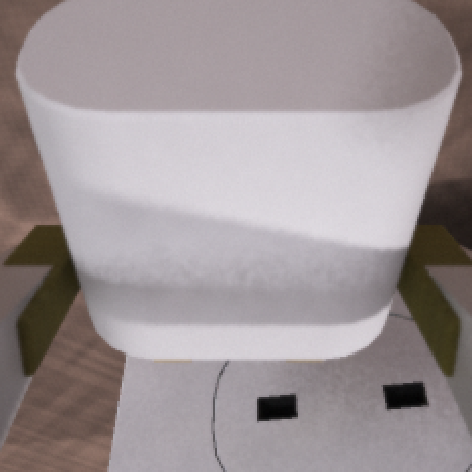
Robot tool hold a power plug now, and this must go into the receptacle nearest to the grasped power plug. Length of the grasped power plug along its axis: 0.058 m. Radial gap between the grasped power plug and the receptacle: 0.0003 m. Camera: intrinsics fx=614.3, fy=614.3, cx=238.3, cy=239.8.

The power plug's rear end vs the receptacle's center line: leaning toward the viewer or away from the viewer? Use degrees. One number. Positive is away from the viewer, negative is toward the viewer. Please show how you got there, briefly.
If it were straight, the power plug would be seen about 36° from end-on
It's seen about 32° from end-on
Its rear end leans 36 - 32 = 4° toward the viewer, so its tip points away from the viewer
Answer: -4
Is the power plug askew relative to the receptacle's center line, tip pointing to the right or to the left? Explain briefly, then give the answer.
Tip at [238, 353]
50 mm back along its center line: [238, 109]
If it were straight, that would be at [153, 106]
The difference has a component of 82.6 px to the right
At about 8.93 px/mm, that's 82.6 / 8.93 = 9.2 mm
Its rear end leans asin(9.2 / 50) = 11° that way, so its tip points to the left
Answer: Left
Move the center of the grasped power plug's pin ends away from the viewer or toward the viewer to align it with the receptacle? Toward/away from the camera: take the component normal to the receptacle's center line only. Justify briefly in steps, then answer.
Tip at [238, 353], receptacle at [340, 401]
Gap along the axis ≈ 10.0 mm
Pushed straight in, it lands at [249, 383]
Its miss has a component of 39.1 px away from the viewer
Scale that way ≈ 5.01 px/mm
Offset = 39.1 / 5.01 = 7.8 mm
Answer: Toward
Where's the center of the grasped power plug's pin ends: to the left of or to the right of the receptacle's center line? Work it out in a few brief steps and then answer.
Tip at [238, 353], receptacle at [340, 401]
Gap along the axis ≈ 10.0 mm
Pushed straight in, it lands at [249, 383]
Its miss has a component of 83.4 px to the left
Scale that way ≈ 5.65 px/mm
Offset = 83.4 / 5.65 = 14.8 mm
Answer: Left
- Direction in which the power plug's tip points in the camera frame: [0.00, 0.67, 0.74]
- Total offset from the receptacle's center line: 16.7 mm
